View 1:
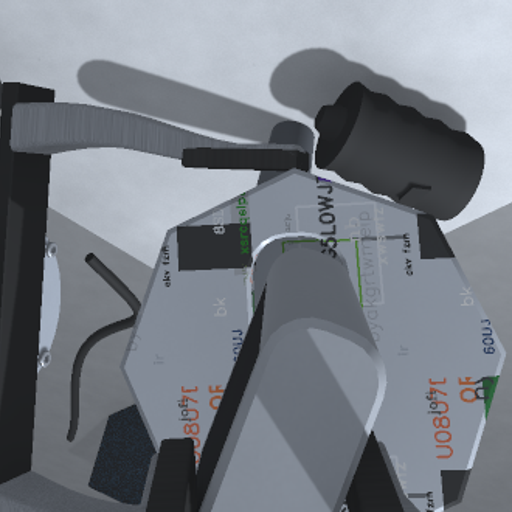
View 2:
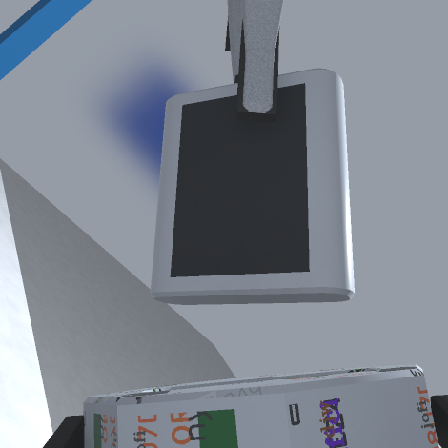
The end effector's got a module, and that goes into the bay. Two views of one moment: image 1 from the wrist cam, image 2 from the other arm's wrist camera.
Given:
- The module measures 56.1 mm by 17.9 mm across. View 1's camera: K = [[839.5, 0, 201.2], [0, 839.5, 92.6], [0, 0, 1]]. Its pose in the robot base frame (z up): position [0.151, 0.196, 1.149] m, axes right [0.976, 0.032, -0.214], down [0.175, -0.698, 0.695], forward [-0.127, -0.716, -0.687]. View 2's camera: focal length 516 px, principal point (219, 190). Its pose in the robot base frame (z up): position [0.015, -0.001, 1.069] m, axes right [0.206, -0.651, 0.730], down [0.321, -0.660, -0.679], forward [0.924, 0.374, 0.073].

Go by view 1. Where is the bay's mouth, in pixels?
(303, 367)
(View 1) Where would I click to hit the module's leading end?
(275, 374)
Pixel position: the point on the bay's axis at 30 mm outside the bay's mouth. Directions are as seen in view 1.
(302, 392)
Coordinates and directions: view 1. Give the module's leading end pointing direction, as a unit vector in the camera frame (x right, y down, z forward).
[0.10, 0.02, 0.99]
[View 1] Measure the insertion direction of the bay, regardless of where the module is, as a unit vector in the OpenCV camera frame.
[0.13, 0.15, 0.98]
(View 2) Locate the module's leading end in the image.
(247, 299)
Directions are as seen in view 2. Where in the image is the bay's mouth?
(261, 379)
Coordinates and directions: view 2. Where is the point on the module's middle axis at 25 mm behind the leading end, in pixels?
(249, 211)
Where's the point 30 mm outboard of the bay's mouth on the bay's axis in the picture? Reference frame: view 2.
(249, 268)
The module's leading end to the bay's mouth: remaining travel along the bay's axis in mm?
20.6 mm
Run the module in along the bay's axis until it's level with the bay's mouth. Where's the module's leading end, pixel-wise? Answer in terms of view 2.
(256, 380)
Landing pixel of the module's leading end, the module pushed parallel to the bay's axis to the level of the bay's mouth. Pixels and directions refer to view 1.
(278, 358)
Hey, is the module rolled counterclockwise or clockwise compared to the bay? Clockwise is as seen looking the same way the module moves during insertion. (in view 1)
clockwise
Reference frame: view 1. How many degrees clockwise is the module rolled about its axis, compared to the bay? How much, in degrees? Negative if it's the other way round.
25
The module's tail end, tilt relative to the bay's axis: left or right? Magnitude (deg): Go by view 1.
1° right
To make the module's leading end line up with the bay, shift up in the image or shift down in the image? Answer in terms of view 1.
down
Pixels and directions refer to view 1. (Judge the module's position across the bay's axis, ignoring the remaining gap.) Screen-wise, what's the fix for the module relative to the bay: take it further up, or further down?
Take it further down on the screen.
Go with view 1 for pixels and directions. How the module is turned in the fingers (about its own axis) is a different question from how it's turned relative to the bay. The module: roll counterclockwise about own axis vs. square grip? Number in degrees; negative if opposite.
-25
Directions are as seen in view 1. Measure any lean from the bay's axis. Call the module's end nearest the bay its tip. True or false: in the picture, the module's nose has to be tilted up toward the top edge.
False
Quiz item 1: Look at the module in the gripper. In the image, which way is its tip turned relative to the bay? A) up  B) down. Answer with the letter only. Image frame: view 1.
A
